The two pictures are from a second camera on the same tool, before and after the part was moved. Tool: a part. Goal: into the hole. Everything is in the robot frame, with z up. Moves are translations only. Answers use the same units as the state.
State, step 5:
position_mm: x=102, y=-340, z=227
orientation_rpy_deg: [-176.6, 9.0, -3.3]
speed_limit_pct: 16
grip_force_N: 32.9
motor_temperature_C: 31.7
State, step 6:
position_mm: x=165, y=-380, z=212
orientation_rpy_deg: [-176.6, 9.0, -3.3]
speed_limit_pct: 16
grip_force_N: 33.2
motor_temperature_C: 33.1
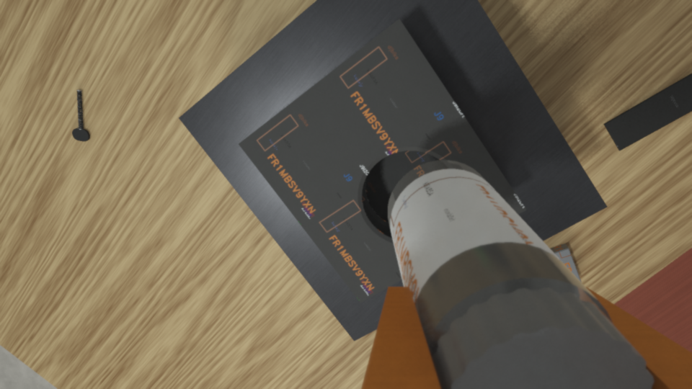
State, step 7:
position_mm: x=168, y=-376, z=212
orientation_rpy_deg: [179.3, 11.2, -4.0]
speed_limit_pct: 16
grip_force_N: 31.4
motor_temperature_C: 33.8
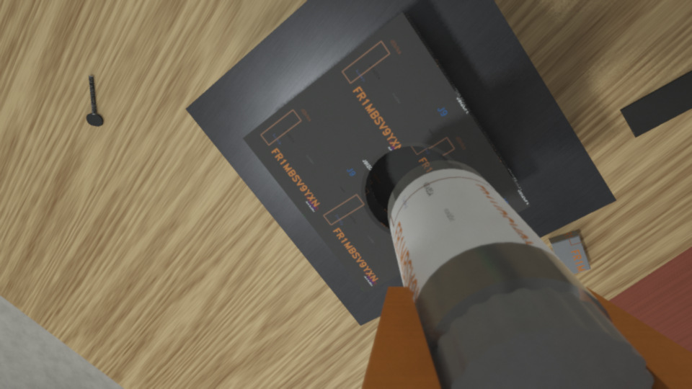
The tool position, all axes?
x=168, y=-376, z=212
